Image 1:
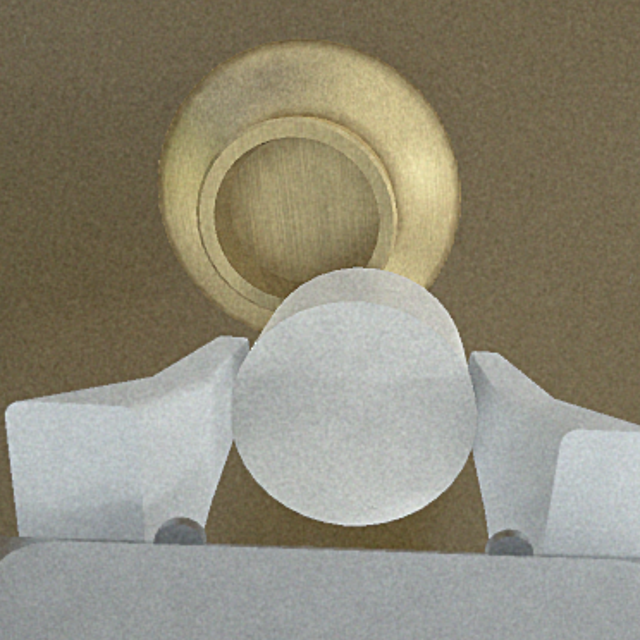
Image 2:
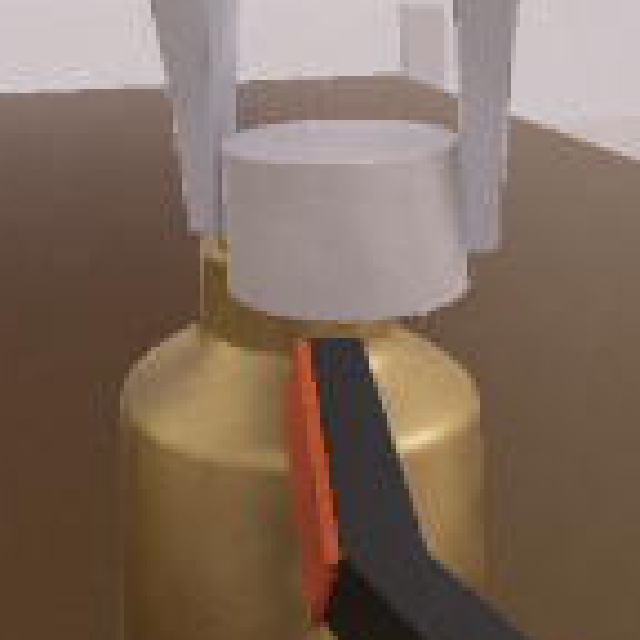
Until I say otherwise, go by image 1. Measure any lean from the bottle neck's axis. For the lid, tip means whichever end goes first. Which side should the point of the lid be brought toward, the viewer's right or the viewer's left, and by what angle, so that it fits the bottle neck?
The viewer's left, 2°
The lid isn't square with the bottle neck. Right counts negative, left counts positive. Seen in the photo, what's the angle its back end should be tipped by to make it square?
-2°
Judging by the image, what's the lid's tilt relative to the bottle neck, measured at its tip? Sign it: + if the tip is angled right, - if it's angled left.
2°
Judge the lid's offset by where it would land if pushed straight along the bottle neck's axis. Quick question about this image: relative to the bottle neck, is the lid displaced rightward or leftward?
It's displaced rightward.
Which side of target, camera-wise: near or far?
Far.
